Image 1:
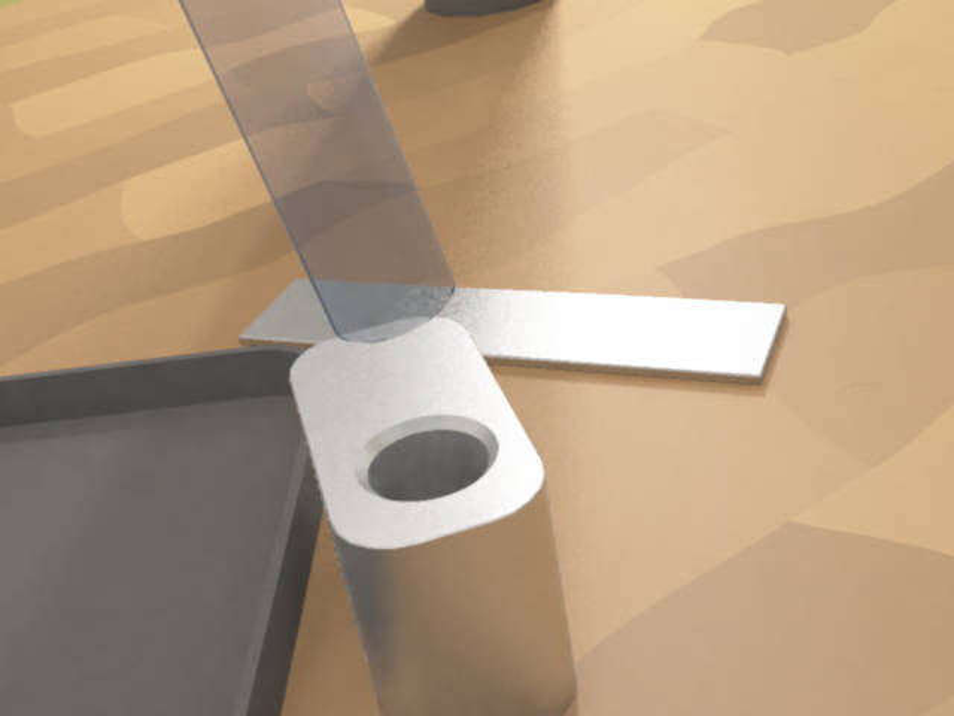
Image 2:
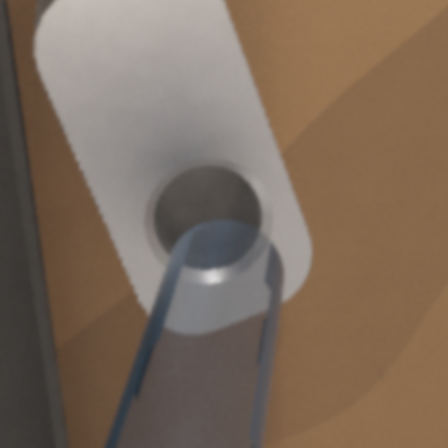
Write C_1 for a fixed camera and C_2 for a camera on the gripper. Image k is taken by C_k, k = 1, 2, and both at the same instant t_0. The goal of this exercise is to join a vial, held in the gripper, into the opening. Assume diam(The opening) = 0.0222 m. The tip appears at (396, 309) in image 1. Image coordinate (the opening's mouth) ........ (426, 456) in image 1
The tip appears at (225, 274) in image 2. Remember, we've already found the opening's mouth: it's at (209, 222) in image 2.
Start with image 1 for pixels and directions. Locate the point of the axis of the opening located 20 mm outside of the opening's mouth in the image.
(406, 360)

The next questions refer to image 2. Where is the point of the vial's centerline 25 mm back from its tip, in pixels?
(213, 327)

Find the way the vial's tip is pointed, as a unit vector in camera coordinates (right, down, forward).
[0.08, -0.47, 0.88]

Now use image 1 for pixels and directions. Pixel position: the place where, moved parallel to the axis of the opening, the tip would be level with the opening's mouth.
(427, 456)

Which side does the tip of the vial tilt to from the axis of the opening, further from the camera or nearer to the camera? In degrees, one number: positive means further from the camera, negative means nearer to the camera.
-2.3

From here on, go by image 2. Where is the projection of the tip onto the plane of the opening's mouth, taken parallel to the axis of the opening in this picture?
(210, 222)

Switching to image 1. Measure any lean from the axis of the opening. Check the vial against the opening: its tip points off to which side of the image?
Right

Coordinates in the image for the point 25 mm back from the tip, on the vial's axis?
(337, 176)

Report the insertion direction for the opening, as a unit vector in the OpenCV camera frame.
[0.15, 0.85, 0.51]

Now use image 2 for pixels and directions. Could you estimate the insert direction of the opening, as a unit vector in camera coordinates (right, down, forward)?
[-0.11, -0.46, 0.88]
